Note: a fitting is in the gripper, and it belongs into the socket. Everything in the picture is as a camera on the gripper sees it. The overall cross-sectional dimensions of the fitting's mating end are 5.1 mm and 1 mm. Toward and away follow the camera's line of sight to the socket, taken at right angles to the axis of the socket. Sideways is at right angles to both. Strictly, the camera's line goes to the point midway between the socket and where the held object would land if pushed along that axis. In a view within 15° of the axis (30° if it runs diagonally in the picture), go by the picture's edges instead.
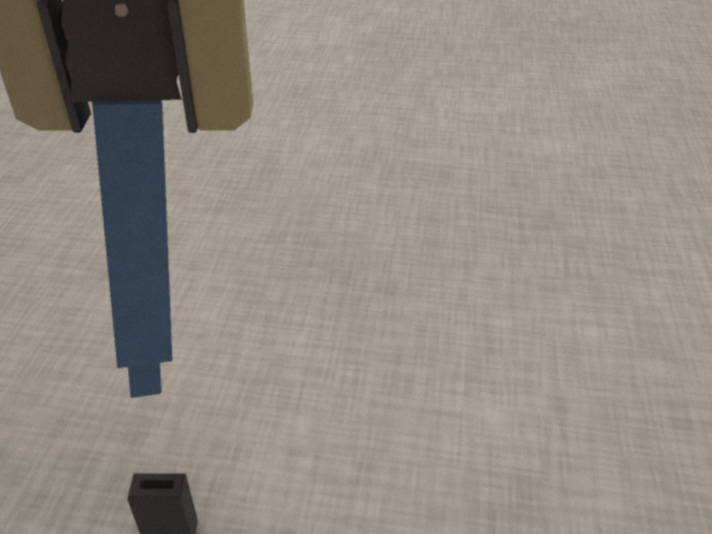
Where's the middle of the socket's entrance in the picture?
[156, 484]
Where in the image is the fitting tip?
[146, 394]
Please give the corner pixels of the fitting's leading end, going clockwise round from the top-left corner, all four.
[129, 394], [161, 389], [161, 393], [130, 398]
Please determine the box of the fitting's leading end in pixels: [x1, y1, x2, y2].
[129, 389, 161, 398]
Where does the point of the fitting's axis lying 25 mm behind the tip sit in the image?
[137, 269]
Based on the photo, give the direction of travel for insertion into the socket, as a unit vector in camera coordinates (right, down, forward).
[0.00, 0.76, 0.65]
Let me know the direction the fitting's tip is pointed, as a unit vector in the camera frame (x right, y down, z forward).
[-0.10, 0.84, 0.53]
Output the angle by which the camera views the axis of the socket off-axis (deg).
34.4 degrees
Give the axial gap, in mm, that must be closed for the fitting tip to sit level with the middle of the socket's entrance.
13.2 mm
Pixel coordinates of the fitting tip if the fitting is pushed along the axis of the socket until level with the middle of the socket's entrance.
[159, 440]
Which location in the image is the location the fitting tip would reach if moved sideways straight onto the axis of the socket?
[142, 438]
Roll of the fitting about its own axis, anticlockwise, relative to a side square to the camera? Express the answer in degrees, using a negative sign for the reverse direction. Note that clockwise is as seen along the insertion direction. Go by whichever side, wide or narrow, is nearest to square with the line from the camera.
2.7
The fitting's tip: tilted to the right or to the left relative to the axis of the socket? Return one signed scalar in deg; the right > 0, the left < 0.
-8.5
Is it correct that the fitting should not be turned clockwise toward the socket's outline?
No
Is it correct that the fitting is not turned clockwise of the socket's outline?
Yes
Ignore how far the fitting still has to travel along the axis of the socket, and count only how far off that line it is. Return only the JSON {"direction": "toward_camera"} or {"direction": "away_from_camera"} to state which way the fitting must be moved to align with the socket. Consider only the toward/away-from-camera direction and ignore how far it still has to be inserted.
{"direction": "toward_camera"}
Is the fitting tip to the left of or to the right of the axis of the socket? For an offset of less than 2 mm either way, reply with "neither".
Right
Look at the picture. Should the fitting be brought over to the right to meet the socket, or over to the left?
left
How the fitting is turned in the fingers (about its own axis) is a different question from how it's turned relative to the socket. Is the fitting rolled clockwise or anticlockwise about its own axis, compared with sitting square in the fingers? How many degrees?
Anticlockwise, 18.3 degrees
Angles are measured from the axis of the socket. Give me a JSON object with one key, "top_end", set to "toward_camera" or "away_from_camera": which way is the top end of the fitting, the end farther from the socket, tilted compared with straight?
{"top_end": "away_from_camera"}
